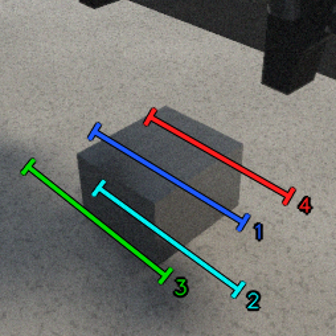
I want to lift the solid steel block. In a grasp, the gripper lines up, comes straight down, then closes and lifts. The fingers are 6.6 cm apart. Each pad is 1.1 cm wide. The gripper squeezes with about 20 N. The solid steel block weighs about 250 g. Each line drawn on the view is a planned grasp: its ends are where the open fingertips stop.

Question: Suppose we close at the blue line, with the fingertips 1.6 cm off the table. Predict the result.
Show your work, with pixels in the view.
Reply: Open fingertips: (94, 131) and (243, 222)
Way in: clear.
The fingers overlap it by 0.9 cm from their tips.
Width at the pads: 3.3 cm
Once gripped, the pads press on it head-on.
Weight: about 250 g
Center of mass: (161, 180), 0.0 cm horizontally from the middle of where it's gripped
The pads can hold that.
Answer: It's held firmly, and lifts cleanly.
